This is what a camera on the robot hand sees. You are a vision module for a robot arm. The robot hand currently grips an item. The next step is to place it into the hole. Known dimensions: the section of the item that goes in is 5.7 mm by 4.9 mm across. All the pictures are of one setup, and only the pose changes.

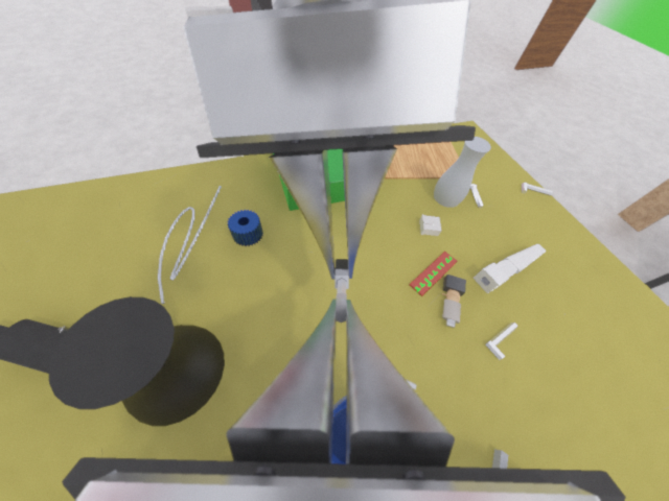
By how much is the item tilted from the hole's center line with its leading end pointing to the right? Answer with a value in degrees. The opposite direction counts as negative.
0.1
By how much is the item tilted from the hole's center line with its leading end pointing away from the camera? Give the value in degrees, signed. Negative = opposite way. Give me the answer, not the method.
0.5
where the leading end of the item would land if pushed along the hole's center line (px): [341, 282]
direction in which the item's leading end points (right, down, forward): [0.02, -0.42, 0.91]

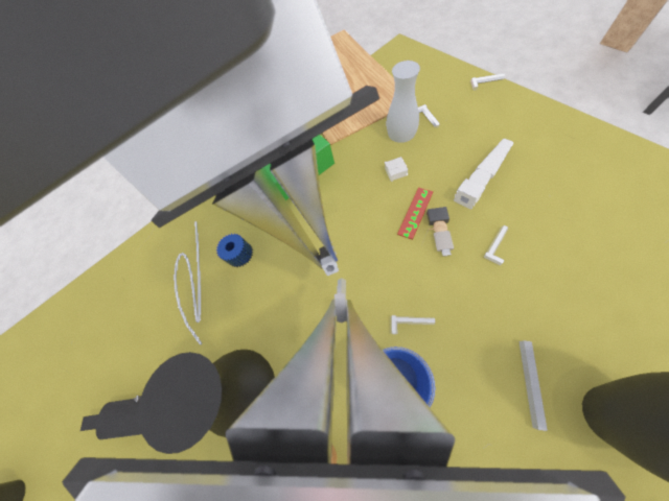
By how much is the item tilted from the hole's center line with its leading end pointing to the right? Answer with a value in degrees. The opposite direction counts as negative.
8.3
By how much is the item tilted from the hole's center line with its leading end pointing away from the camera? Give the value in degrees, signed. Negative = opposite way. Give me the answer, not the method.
8.8
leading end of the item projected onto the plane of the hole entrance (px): [337, 265]
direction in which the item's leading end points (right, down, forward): [0.02, -0.43, 0.90]

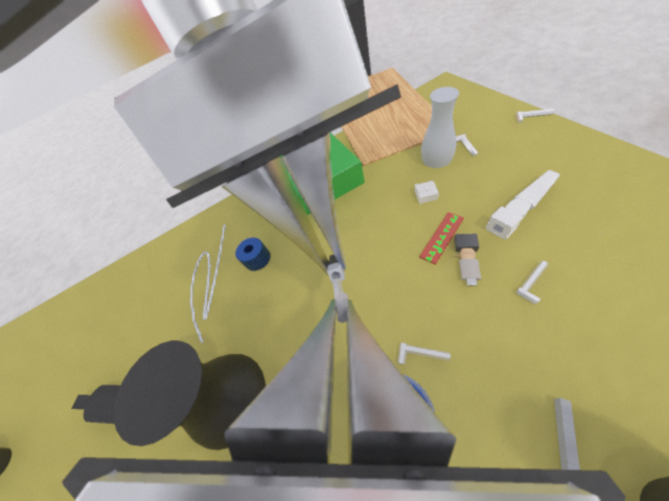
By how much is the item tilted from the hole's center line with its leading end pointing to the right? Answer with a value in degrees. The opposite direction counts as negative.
-6.1
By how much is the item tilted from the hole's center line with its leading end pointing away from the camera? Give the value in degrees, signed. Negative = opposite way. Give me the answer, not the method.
0.3
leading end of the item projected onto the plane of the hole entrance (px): [337, 277]
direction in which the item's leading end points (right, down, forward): [-0.09, -0.42, 0.90]

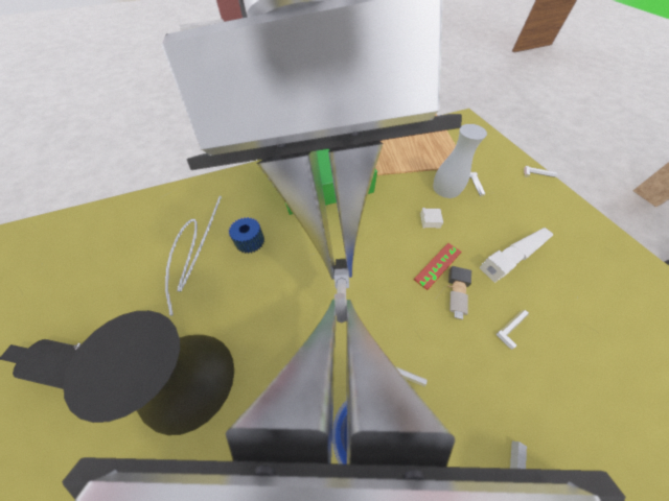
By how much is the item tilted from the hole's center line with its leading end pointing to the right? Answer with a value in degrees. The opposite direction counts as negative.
0.0
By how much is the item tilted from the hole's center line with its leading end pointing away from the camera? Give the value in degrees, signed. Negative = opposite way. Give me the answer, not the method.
0.0
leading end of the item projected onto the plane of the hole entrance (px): [341, 281]
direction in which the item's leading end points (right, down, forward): [0.02, -0.43, 0.90]

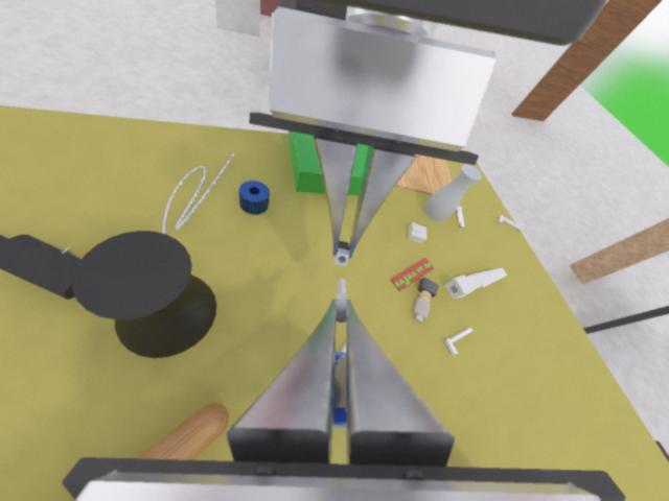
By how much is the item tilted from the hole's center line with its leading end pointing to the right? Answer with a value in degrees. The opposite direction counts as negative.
-0.1
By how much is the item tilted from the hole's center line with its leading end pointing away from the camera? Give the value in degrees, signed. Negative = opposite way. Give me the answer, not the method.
0.0
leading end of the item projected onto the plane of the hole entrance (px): [341, 261]
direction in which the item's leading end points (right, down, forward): [0.02, -0.43, 0.90]

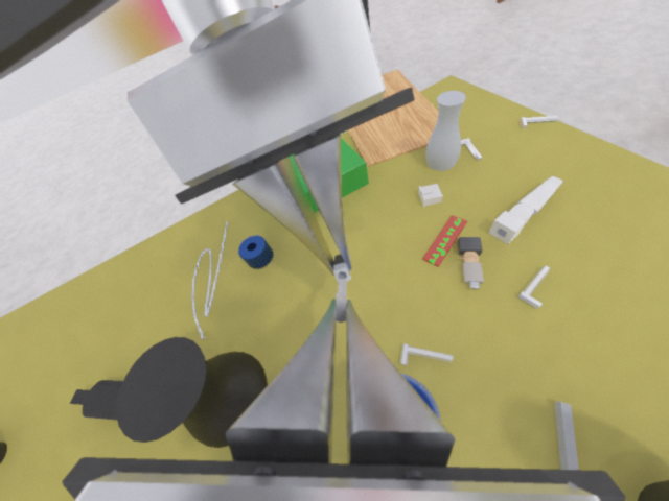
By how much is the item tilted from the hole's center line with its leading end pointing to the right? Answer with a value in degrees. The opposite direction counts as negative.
1.5
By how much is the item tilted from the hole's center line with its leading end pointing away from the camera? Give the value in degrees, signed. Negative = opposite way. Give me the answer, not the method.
0.9
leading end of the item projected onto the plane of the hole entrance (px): [342, 277]
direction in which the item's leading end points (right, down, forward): [0.05, -0.41, 0.91]

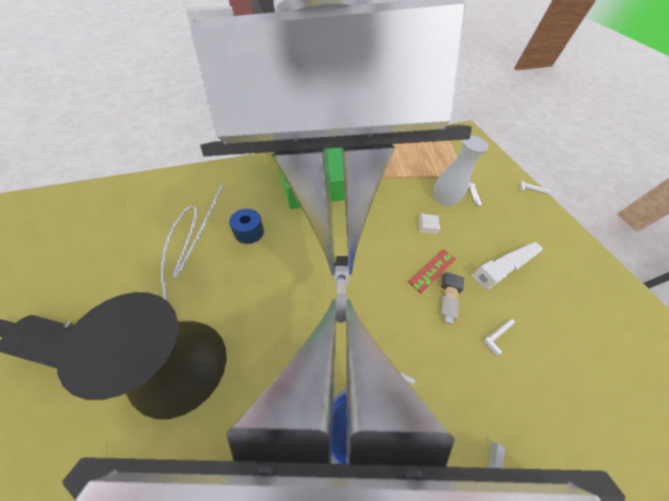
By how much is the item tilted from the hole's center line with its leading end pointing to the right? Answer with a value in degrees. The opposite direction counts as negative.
0.0
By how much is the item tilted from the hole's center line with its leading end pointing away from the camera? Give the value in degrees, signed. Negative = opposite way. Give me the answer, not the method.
0.0
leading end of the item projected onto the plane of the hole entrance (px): [341, 278]
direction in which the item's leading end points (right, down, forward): [0.02, -0.43, 0.90]

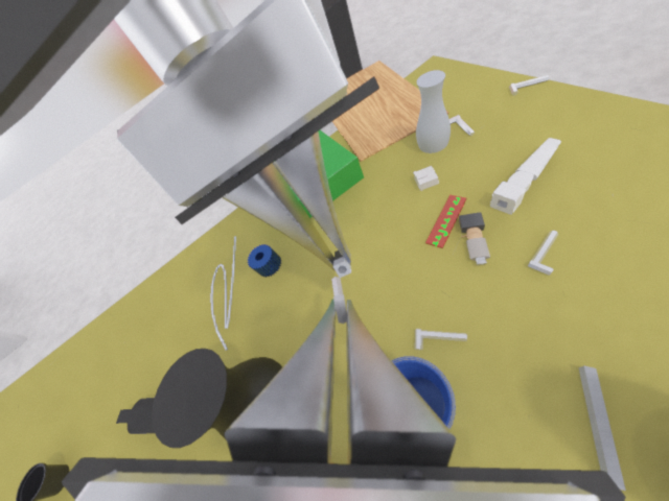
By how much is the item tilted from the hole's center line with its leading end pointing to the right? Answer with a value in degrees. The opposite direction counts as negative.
-6.7
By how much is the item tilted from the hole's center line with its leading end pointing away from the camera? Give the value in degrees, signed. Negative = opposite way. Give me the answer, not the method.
-3.1
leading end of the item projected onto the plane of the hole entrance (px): [336, 271]
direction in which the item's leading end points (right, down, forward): [-0.09, -0.47, 0.87]
